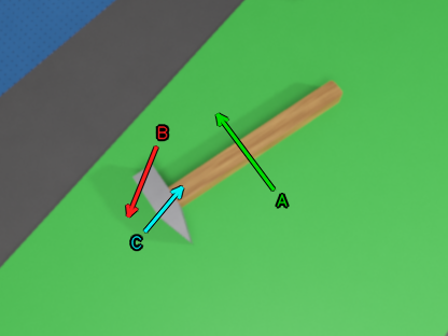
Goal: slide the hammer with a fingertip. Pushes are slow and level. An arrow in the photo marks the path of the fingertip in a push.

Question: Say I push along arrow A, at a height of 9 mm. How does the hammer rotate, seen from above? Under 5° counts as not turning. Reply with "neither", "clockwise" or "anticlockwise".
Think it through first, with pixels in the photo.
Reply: The push goes from (273, 189) to (218, 115).
In the photo, it goes mostly up.
The center of mass is at (176, 192).
The push's line passes right of the center of mass.
Pushing up, right of the center of mass, turns it counterclockwise.
Answer: anticlockwise
